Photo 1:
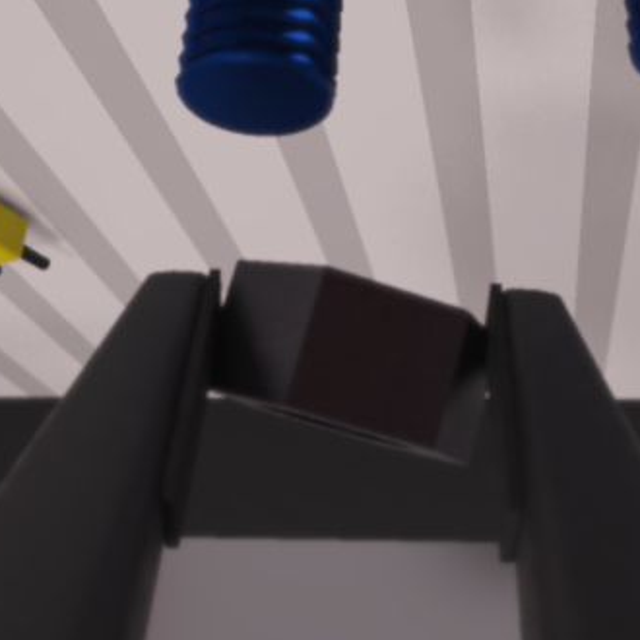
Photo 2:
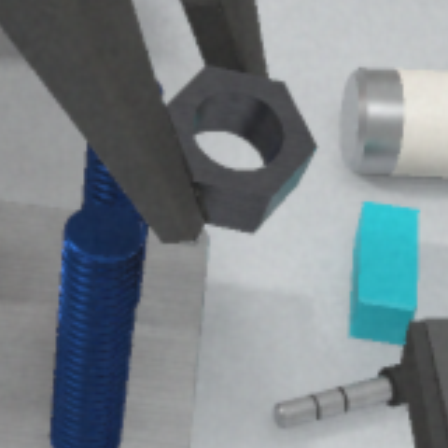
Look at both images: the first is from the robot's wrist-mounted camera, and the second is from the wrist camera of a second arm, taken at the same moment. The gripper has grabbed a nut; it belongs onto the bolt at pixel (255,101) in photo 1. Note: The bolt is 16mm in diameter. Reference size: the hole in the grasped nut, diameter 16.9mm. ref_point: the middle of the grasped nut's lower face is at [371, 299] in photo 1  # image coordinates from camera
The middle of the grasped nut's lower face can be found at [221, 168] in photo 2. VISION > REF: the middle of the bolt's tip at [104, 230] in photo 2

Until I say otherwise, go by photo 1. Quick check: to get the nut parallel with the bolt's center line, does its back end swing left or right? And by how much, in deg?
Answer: Right, 12°

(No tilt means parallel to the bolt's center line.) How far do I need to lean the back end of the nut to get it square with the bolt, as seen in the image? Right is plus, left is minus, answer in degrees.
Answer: 12°

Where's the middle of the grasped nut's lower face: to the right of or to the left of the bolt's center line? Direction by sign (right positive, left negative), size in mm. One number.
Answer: 13.3

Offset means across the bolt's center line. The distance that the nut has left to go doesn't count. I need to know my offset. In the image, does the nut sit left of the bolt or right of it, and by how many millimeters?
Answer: Right of it, 13.3 mm

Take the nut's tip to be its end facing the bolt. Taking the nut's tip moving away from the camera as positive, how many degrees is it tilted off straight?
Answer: -13°

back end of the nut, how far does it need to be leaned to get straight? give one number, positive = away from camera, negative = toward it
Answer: -13°

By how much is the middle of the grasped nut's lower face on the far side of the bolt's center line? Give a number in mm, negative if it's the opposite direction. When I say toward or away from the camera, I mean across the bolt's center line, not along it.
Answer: 17.1

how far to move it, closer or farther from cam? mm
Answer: closer, 17.1 mm
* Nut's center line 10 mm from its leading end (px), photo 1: [344, 392]
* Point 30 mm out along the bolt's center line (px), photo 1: [221, 403]
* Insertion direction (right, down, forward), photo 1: [0.03, -0.87, 0.48]
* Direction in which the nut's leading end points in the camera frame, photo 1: [0.26, -0.92, 0.29]
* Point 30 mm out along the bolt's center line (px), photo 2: [115, 109]
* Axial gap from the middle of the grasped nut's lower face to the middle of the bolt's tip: 13.3 mm
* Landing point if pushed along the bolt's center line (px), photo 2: [213, 220]
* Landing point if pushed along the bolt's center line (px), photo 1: [376, 187]
